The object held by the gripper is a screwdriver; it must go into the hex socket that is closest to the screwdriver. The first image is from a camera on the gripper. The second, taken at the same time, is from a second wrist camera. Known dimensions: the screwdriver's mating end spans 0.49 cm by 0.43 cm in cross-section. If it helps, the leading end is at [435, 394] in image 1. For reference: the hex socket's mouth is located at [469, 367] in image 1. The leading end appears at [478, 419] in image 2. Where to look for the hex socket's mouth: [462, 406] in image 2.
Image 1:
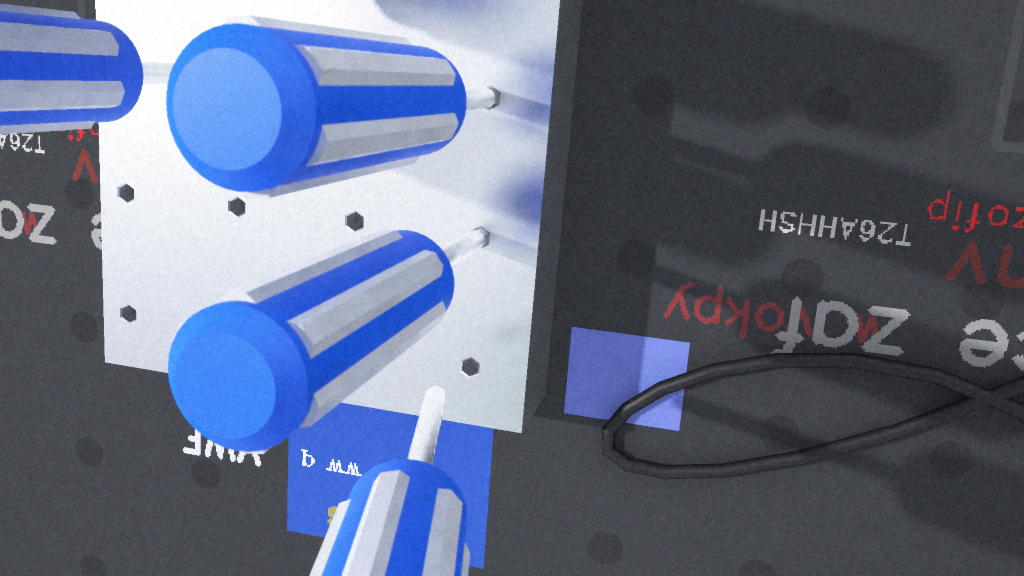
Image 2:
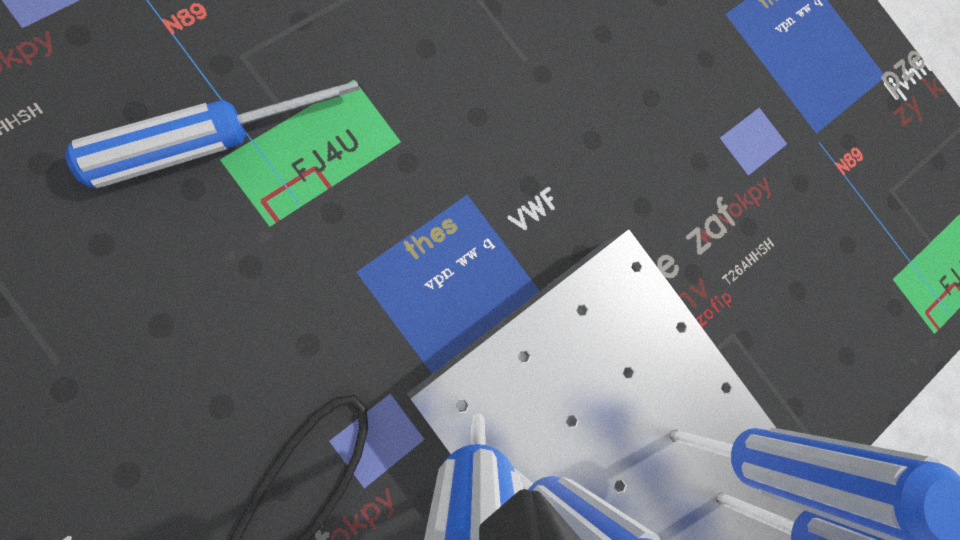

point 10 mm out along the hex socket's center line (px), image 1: [458, 379]
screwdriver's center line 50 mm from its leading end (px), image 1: [413, 488]
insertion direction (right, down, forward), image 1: [0.24, -0.21, 0.95]
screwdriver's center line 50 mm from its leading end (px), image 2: [477, 468]
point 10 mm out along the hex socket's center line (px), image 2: [466, 408]
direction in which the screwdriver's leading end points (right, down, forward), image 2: [0.00, 0.00, 1.00]
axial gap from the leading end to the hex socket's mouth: 29.9 mm
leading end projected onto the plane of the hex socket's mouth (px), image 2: [465, 411]
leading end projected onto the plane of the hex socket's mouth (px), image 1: [471, 358]
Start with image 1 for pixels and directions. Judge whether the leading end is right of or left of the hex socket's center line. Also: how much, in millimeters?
right, 0.4 mm
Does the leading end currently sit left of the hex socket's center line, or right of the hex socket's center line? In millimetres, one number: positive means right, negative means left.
0.4
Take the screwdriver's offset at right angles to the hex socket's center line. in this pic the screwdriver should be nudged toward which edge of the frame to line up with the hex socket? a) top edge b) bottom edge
b
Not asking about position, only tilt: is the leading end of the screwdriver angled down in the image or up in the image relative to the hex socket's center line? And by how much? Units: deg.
0°
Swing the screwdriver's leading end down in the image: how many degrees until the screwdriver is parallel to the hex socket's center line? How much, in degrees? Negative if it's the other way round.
0
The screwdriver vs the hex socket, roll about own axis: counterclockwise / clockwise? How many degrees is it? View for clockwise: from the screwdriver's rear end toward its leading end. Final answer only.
counterclockwise, 5°
